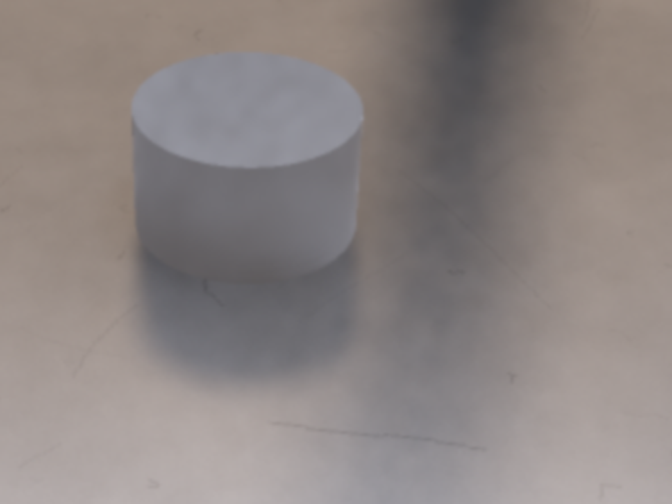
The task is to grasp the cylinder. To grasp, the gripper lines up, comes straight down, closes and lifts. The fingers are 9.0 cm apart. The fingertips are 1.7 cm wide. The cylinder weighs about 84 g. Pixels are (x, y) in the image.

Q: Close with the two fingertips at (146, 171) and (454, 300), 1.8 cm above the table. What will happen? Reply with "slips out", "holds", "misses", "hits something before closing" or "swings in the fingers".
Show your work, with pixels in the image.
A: Way in: a finger hits the cylinder at (134, 121).
Answer: hits something before closing
